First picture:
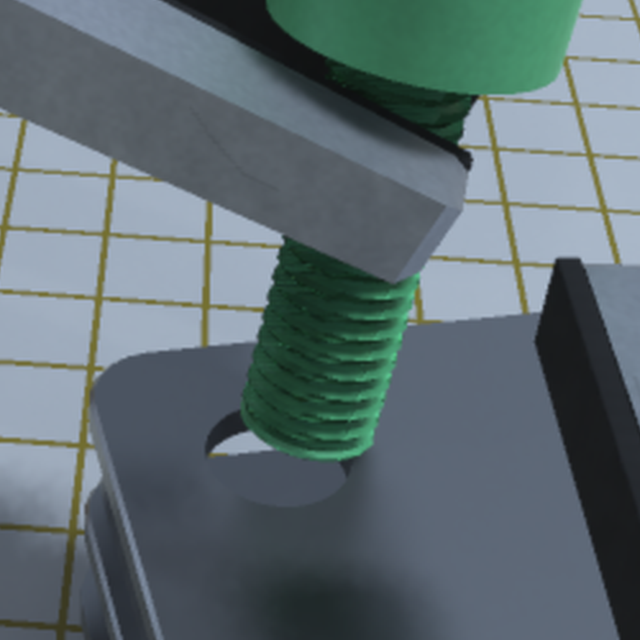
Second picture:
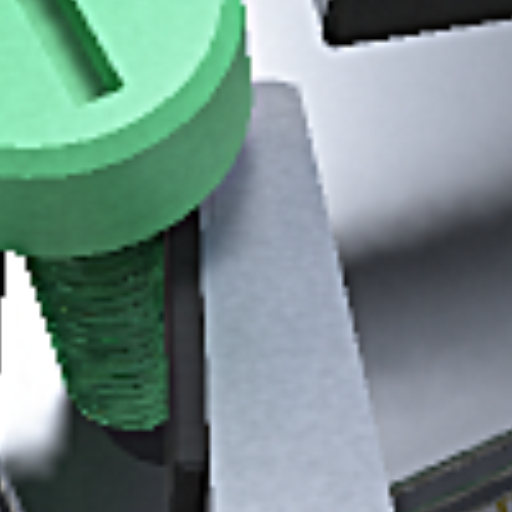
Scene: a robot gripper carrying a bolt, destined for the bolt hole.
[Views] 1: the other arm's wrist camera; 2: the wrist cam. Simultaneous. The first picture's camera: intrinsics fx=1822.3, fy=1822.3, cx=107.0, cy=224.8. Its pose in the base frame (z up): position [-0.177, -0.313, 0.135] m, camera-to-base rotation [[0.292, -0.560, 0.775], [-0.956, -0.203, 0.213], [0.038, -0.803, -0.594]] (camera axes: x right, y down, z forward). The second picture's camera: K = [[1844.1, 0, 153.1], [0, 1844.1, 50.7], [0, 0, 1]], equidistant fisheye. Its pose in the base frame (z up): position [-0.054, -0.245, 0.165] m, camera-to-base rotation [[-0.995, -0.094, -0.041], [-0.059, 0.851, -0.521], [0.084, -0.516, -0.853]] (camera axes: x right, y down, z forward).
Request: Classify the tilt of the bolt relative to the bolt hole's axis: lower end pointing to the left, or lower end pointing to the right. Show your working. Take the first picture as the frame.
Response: Lower end at (305, 424)
30 mm back along its center line: (392, 106)
If it were straight, that would be at (346, 130)
The difference has a component of 43.6 px to the right
At about 13.16 px/mm, that's 43.6 / 13.16 = 3.3 mm
Its rear end leans asin(3.3 / 30) = 6° that way, so its lower end points to the left
Answer: Left
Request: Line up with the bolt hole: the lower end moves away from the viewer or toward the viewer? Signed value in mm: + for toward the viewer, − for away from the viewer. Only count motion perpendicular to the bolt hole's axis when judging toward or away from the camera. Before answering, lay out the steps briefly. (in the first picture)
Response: The first picture: lower end at (305, 424), bolt hole at (278, 454)
The second picture: lower end at (134, 365), bolt hole at (170, 392)
Let g be the gap along the axis, d the offset away from the first picture's camera, and s the offset to the right in the first picture
s ≈ 1.9 mm
In the first picture it looks 2.8 mm out along the axis: 0.73 g + 0.68 d - 0.01 s = 2.8
In the second picture it looks -3.3 mm across the axis (right is positive): -0.95 d - 0.3 s = -3.3
Solving: g = 1.2 mm, d = 2.9 mm
Answer: 2.9
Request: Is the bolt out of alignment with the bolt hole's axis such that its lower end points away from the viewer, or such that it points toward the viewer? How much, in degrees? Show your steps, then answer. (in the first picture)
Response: Lower end at (305, 424)
30 mm back along its center line: (392, 106)
If it were straight, that would be at (346, 130)
The difference has a component of 37.3 px away from the viewer
At about 7.0 px/mm, that's 37.3 / 7.0 = 5.3 mm
Its rear end leans asin(5.3 / 30) = 10° that way, so its lower end points toward the viewer
Answer: Toward, 10°
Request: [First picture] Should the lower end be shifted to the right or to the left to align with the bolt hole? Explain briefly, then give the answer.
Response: Lower end at (305, 424), bolt hole at (278, 454)
Gap along the axis ≈ 1.3 mm
Pushed straight in, it lands at (303, 435)
Its miss has a component of 22.9 px to the right
Scale that way ≈ 11.83 px/mm
Offset = 22.9 / 11.83 = 1.9 mm
Answer: Left
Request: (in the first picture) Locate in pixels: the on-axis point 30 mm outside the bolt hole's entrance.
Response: (315, 161)
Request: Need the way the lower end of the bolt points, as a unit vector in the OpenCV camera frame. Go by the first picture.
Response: [-0.18, 0.87, 0.45]
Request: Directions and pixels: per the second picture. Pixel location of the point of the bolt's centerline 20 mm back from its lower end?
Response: (103, 235)
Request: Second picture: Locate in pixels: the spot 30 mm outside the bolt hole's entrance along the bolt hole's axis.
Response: (213, 230)
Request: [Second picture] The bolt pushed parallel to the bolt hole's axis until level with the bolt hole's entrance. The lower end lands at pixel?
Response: (133, 371)
